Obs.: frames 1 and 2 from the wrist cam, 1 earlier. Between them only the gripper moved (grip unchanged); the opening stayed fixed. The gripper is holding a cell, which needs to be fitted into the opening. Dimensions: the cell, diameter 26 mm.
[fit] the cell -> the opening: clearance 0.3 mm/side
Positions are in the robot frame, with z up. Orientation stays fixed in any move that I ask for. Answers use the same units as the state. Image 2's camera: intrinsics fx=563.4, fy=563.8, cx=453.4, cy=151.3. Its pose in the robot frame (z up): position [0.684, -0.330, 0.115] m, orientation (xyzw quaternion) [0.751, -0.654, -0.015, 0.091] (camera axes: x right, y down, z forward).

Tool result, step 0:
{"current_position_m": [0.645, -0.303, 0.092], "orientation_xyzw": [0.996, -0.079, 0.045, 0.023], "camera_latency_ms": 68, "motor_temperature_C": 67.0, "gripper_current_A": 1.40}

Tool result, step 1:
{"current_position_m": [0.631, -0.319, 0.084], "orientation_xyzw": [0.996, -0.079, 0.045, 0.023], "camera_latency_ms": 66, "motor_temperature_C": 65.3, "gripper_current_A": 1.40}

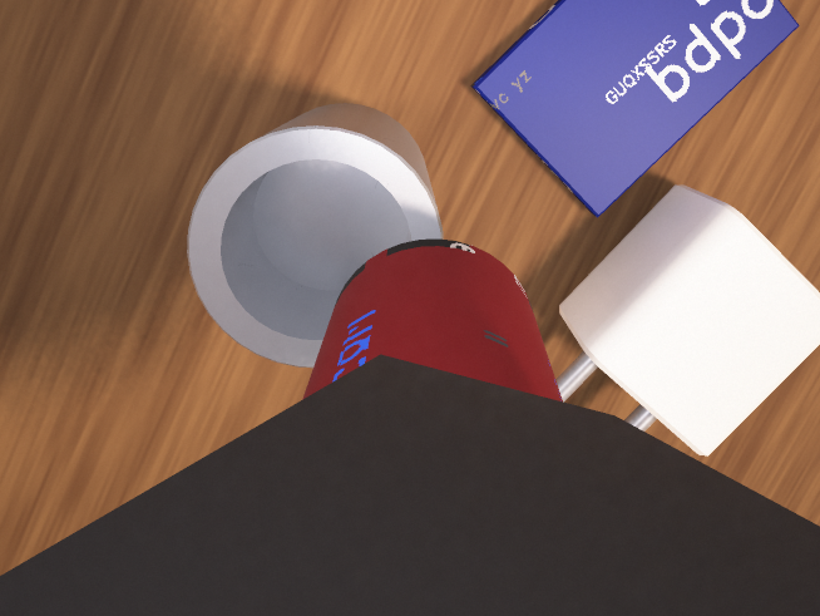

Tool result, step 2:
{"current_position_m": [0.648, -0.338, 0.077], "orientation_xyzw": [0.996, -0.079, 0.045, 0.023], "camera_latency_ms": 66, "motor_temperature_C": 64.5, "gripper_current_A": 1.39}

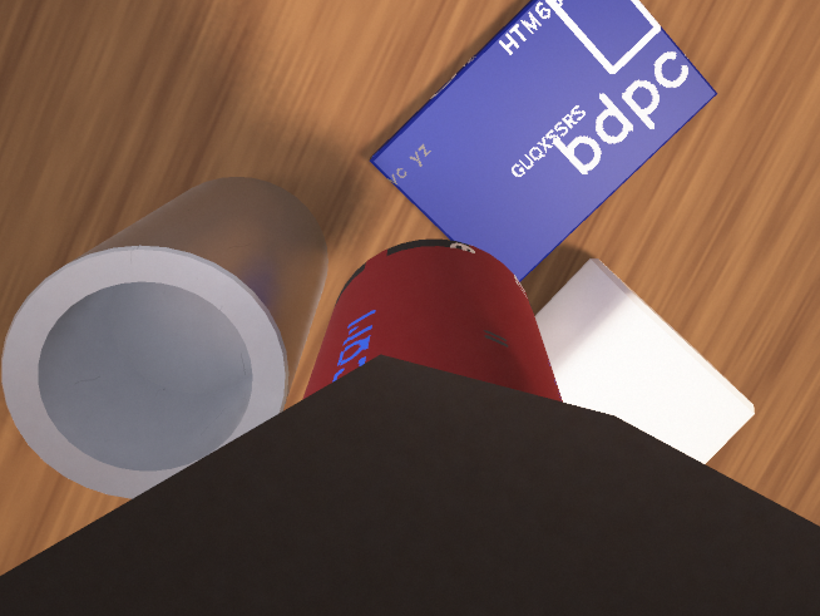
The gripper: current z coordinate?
0.077
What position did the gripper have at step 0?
[0.645, -0.303, 0.092]
